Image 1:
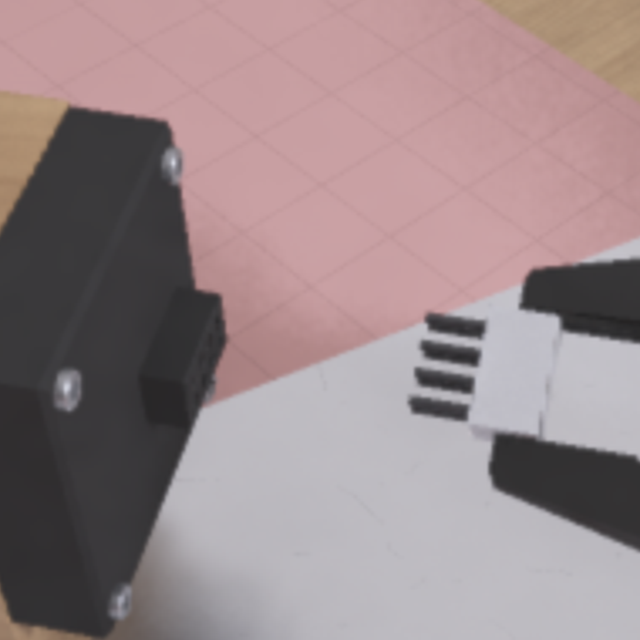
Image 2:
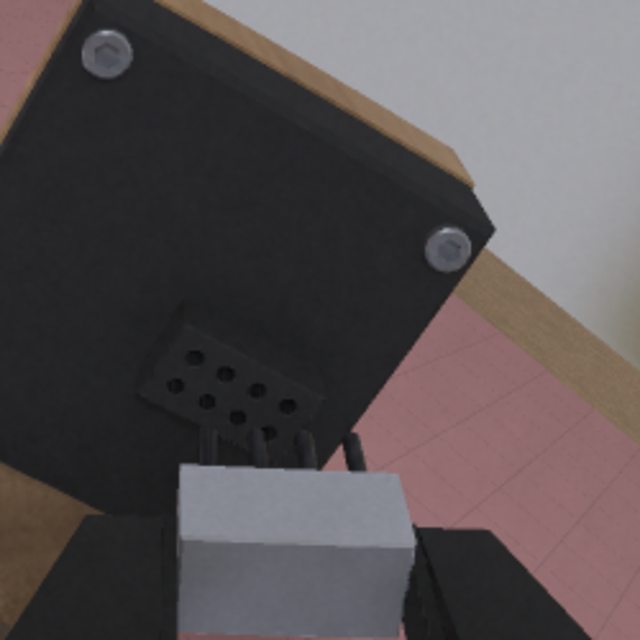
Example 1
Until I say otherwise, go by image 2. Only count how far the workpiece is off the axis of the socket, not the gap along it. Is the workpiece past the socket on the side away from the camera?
No
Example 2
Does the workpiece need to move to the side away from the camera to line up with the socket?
Yes
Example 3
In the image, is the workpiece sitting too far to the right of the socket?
Yes
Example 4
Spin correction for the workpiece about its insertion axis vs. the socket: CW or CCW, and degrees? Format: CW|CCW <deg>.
CW 27
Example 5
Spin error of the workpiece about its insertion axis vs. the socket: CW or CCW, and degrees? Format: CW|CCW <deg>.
CCW 27
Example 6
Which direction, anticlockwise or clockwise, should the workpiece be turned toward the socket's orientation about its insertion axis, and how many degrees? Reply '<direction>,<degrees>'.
clockwise,27
